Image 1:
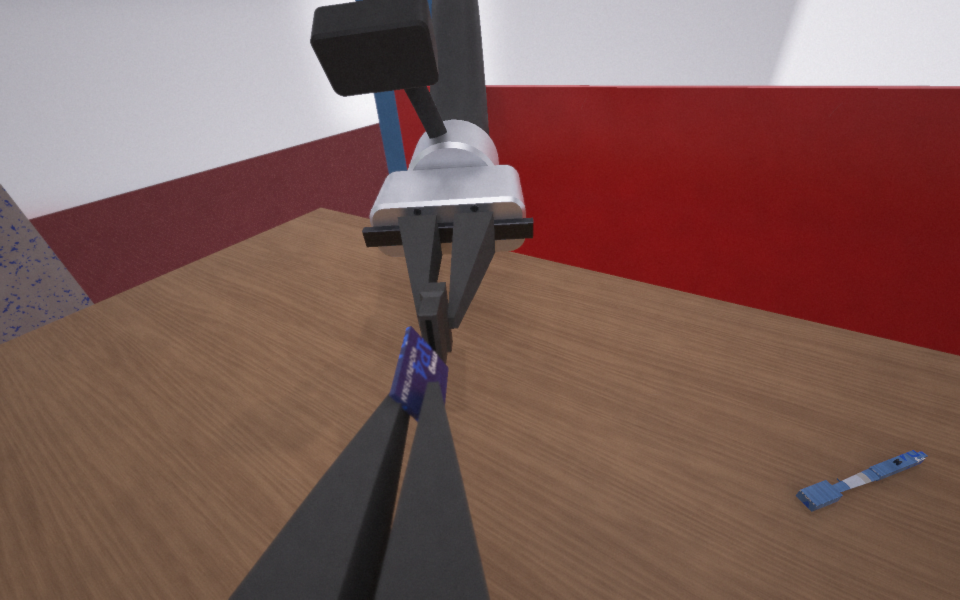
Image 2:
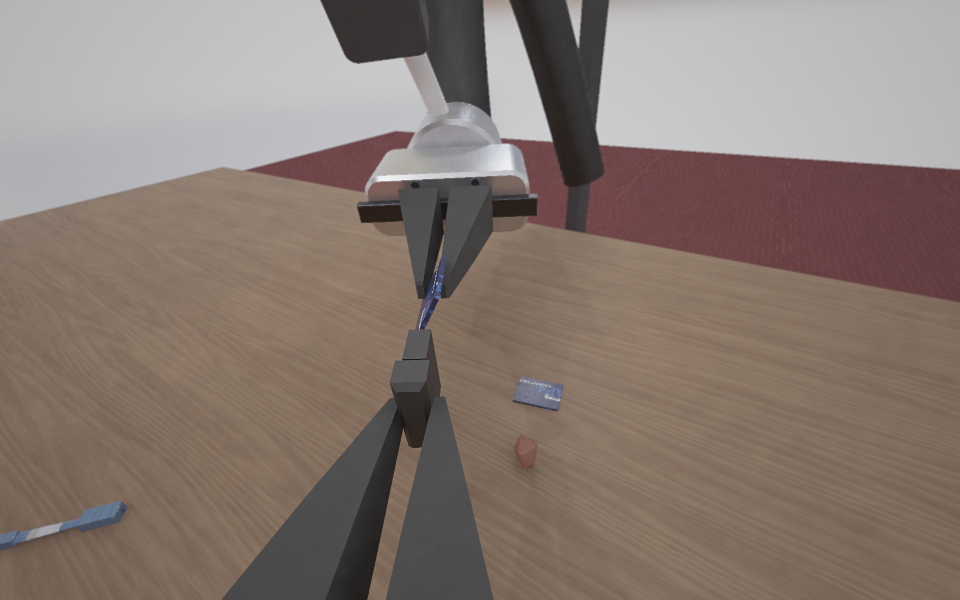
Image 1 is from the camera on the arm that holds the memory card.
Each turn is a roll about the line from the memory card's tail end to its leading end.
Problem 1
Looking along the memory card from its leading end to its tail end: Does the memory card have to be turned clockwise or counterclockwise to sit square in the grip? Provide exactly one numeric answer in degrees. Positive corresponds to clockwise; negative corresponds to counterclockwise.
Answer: -28
